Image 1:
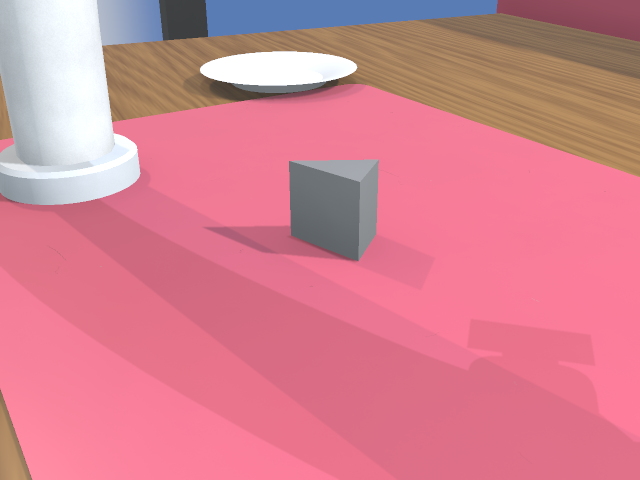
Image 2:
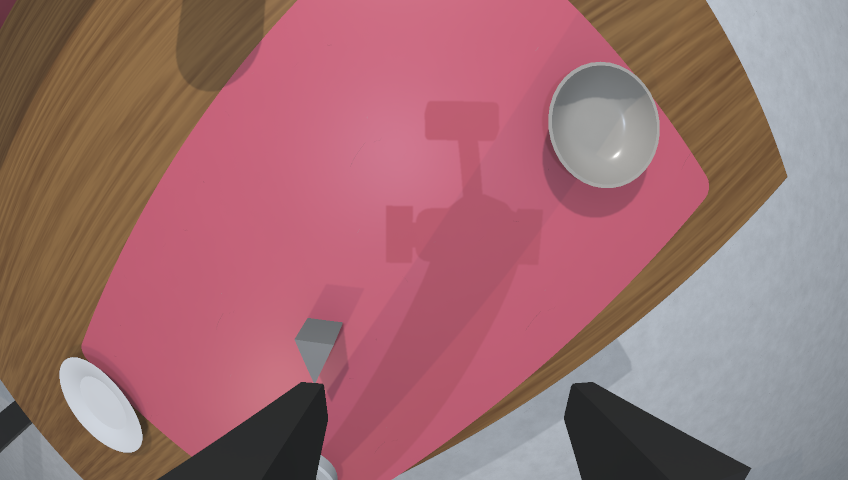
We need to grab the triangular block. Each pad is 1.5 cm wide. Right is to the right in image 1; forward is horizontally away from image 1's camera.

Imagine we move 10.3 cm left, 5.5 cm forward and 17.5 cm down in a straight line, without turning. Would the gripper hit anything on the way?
No
